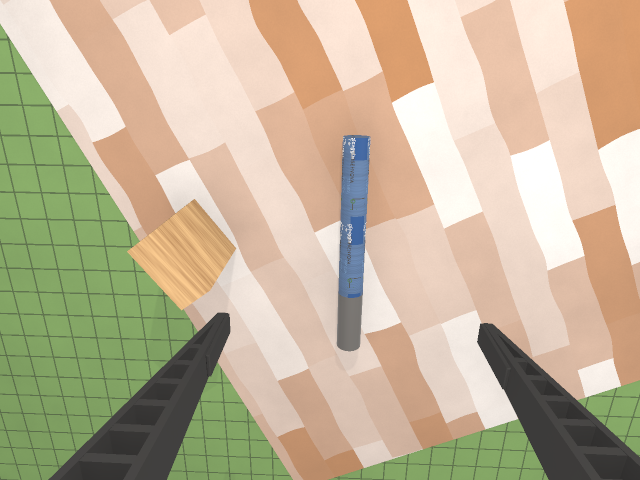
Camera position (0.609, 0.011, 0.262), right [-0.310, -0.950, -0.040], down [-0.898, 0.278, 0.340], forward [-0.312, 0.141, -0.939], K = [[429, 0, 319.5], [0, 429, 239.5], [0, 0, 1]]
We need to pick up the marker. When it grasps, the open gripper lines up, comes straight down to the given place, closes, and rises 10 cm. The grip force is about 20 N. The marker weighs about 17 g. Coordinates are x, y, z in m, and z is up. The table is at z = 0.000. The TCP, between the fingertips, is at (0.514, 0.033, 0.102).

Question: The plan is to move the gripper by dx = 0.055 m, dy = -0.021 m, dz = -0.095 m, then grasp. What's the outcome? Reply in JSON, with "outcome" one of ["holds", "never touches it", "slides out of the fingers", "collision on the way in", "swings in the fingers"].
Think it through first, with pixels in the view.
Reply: Open fingertips: (265, 151) and (446, 156)
Their height above the table: 0.007 m
Way in: clear.
The fingers overlap it by 0.009 m from their tips.
Width at the pads: 0.015 m
Once gripped, the pads press on it head-on.
Weight: about 17 g
Center of mass: (352, 250), 0.060 m horizontally from the middle of where it's gripped
The pads can hold that.
Answer: {"outcome": "holds"}
